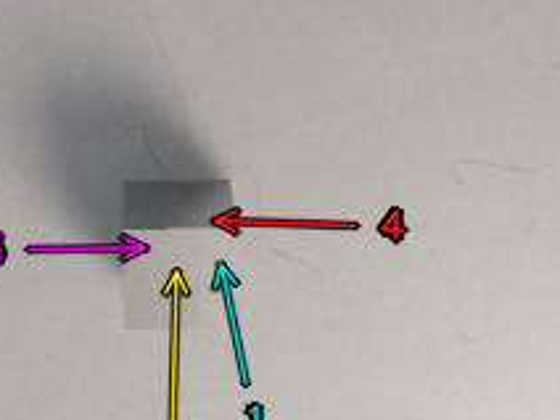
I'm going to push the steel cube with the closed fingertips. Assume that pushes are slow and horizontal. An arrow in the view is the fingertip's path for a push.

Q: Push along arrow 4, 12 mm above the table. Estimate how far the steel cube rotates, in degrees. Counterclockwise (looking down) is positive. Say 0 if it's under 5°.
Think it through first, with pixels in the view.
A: The push goes from [356, 225] to [215, 220].
In the view, it goes mostly left.
The center of mass is at [176, 254].
The push's line passes above the center of mass.
Pushing left, above the center of mass, turns it counterclockwise.
Answer: 23
